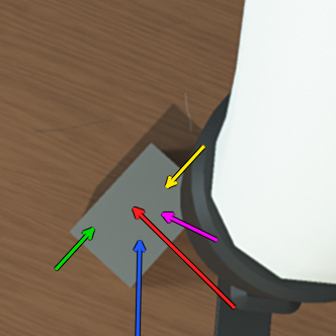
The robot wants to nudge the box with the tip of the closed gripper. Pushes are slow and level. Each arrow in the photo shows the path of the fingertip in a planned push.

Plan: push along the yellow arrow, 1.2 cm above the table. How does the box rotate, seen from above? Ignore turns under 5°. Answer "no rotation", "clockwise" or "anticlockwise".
no rotation
